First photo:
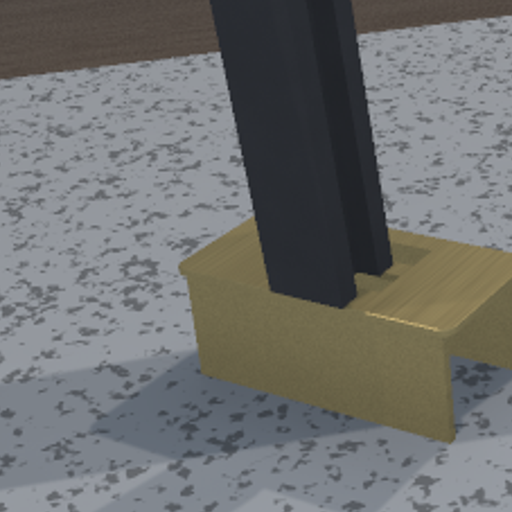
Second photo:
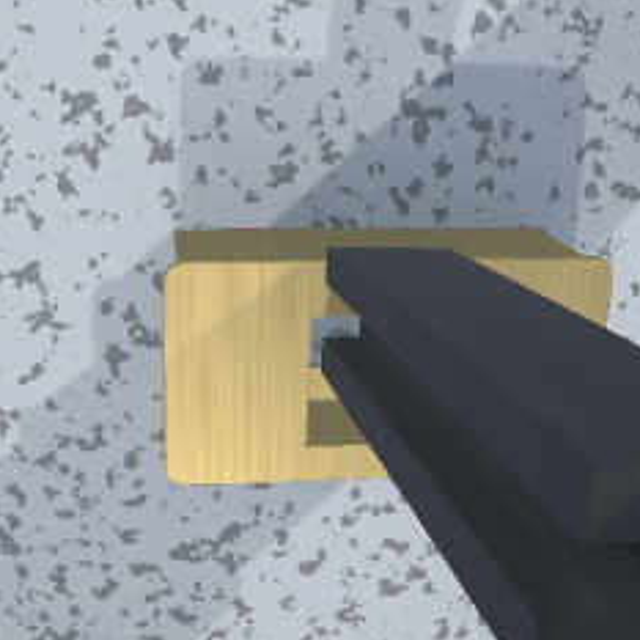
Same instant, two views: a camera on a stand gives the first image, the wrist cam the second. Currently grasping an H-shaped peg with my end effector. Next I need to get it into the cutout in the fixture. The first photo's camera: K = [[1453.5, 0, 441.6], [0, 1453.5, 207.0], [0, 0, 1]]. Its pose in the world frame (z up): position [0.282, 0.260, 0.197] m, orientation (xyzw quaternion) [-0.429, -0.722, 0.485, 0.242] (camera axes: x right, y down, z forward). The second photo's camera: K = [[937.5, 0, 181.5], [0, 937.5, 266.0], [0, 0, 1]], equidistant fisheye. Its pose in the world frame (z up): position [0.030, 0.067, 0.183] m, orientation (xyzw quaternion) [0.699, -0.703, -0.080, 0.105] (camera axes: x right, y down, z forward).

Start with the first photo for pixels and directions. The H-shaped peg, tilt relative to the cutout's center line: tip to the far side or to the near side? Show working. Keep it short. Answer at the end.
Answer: If it were straight, the H-shaped peg would be seen about 63° from end-on
It's seen about 60° from end-on
Its rear end leans 63 - 60 = 3° to the near side, so its tip points to the far side
=> far side
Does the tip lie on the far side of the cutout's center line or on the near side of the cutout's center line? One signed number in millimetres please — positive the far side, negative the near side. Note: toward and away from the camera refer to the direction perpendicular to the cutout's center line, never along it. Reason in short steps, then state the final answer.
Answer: The first photo: tip at (332, 278), cutout at (365, 261)
The second photo: tip at (385, 310), cutout at (376, 381)
Let g be the gap along the axis, d the offset away from the first photo's camera, and s the offset to the right in the first photo
s ≈ -10.6 mm
In the first photo it looks -3.8 mm out along the axis: 0.9 g + 0.44 d + 0.01 s = -3.8
In the second photo it looks -11.8 mm out along the axis: 0.44 g + 0.9 d + 0.07 s = -11.8
Solving: g = 2.5 mm, d = -13.5 mm
=> -13.5
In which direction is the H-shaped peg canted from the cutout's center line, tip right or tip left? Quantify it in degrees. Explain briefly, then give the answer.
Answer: Tip at (332, 278)
50 mm back along its center line: (304, 129)
If it were straight, that would be at (315, 123)
The difference has a component of 10.7 px left
At about 3.49 px/mm, that's 10.7 / 3.49 = 3.1 mm
Its rear end leans asin(3.1 / 50) = 4° that way, so its tip points right
=> right, 4°
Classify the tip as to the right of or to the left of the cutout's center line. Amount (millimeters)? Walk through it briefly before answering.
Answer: Tip at (332, 278), cutout at (365, 261)
Gap along the axis ≈ 2.5 mm
Pushed straight in, it lands at (333, 285)
Its miss has a component of 34.6 px left
Scale that way ≈ 3.26 px/mm
Offset = 34.6 / 3.26 = 10.6 mm
=> left, 10.6 mm
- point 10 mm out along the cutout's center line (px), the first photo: (362, 233)
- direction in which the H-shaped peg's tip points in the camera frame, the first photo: [0.12, 0.88, 0.47]
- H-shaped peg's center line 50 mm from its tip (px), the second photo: (465, 379)
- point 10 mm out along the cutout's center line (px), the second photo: (387, 399)
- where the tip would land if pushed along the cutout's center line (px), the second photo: (383, 306)
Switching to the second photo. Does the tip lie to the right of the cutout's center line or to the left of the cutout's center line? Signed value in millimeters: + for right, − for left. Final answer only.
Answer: 0.2
